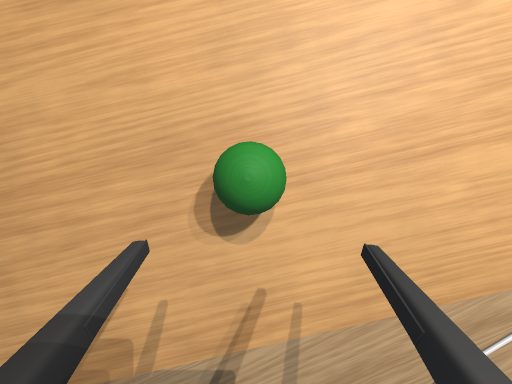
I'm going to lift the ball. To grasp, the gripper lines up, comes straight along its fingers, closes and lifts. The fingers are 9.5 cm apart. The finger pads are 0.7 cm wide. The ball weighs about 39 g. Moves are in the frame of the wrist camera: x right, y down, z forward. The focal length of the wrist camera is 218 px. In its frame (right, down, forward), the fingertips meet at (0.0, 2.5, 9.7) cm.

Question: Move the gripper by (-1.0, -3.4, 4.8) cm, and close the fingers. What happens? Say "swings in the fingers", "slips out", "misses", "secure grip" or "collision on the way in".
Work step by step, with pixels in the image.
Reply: Open fingertips: (169, 176) and (312, 179)
Their height above the table: 3.0 cm
Way in: clear.
The fingers overlap it by 2.0 cm from their tips.
Width at the pads: 4.8 cm
Once gripped, the pads press on it about 10° from head-on.
Weight: about 39 g
Center of mass: (249, 178)
The pads can hold that.
Answer: secure grip

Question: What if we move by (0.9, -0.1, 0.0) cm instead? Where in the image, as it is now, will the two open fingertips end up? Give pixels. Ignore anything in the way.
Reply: (169, 244) and (383, 247)

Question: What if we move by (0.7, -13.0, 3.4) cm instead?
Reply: (188, 14) and (346, 16)
